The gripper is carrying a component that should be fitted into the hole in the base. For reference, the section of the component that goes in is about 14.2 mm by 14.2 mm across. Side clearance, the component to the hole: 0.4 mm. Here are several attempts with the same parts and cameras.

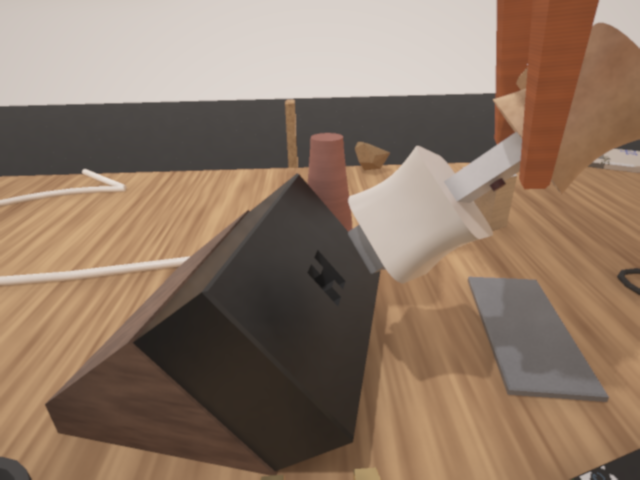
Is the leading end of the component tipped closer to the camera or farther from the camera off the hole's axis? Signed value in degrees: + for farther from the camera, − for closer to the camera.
1
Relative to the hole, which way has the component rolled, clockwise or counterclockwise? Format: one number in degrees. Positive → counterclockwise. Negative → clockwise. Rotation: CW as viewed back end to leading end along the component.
-29
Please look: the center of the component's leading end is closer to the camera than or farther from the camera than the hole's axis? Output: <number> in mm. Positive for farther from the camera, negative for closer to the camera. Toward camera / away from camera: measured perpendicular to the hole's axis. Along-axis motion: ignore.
0.1
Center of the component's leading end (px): (368, 251)

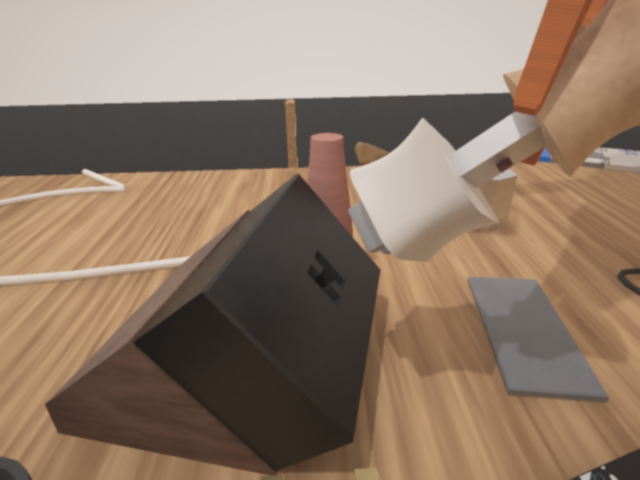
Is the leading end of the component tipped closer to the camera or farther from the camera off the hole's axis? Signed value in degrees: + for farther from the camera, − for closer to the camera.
-1
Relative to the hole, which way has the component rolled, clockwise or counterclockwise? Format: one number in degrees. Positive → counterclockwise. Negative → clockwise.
-37
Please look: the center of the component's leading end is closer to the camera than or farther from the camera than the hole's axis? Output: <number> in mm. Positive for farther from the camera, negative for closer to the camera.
-2.5
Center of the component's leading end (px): (368, 233)

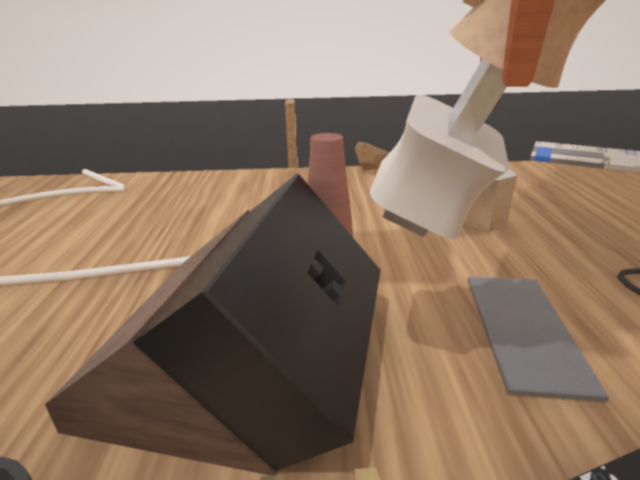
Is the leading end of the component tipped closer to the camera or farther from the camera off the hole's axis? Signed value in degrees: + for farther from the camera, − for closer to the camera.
17
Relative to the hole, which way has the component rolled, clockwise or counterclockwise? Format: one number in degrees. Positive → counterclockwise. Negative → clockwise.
0
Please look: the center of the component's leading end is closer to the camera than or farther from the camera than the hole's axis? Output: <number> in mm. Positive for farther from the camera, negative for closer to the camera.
11.1
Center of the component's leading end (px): (405, 216)

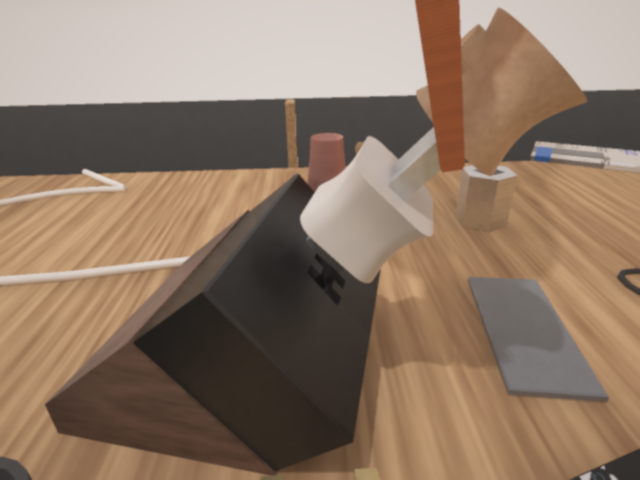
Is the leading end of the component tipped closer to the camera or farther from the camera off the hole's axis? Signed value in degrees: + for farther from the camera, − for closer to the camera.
4
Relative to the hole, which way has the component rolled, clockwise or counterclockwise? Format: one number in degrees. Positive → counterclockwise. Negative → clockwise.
0
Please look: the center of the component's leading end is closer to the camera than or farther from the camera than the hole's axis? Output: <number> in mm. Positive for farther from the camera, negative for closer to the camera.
0.0
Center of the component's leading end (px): (326, 246)

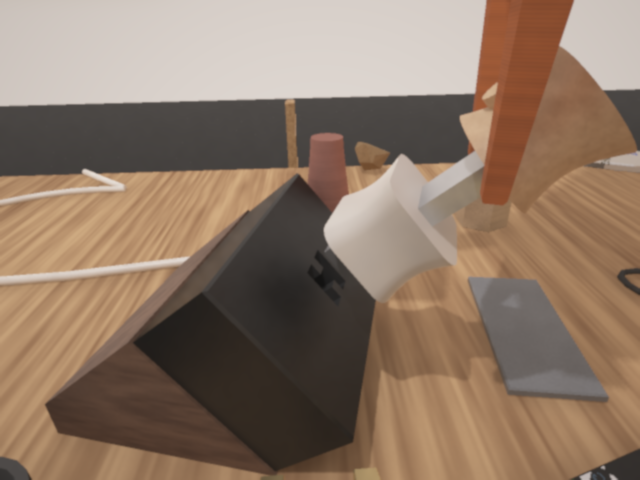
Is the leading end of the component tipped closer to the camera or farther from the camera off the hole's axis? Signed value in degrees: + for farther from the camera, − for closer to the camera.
3
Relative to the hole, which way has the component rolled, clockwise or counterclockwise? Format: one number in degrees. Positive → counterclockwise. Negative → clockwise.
-3
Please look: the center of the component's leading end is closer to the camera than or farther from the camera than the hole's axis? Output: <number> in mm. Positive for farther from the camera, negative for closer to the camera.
-0.7
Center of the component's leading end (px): (343, 259)

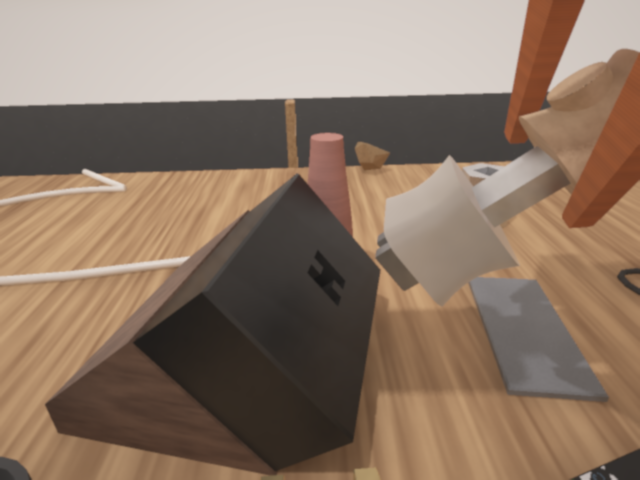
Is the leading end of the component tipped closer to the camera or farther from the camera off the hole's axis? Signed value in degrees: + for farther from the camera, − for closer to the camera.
-2
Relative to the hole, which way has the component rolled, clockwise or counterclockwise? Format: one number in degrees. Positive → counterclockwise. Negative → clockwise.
1
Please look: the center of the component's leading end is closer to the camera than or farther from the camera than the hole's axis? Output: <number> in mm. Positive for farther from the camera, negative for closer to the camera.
2.6
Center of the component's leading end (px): (389, 263)

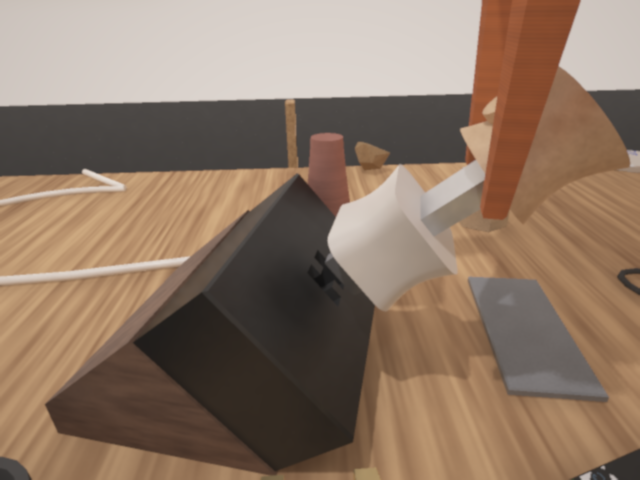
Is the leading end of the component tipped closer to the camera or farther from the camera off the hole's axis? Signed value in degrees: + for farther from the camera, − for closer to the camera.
0
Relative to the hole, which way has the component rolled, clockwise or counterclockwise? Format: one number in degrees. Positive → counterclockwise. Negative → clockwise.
0
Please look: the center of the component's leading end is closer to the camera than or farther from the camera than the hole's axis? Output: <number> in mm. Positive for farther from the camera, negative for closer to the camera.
0.0
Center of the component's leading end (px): (342, 267)

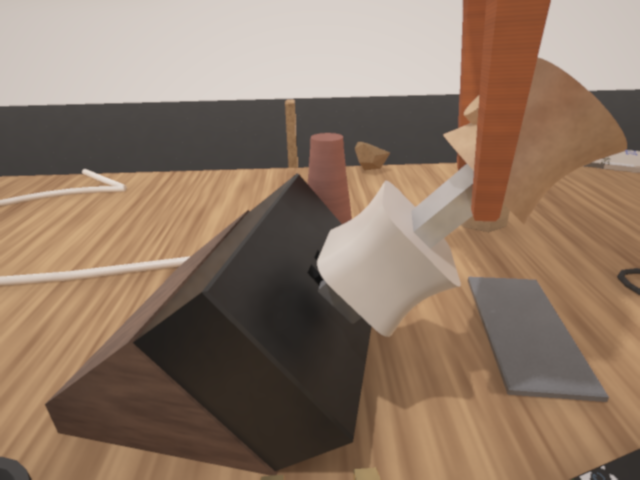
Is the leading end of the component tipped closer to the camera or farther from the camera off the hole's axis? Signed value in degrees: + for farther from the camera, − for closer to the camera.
-3
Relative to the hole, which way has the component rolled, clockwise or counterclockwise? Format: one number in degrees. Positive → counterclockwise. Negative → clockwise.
-3
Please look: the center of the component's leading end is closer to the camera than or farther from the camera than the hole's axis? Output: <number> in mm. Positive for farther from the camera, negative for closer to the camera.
-10.1
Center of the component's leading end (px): (337, 295)
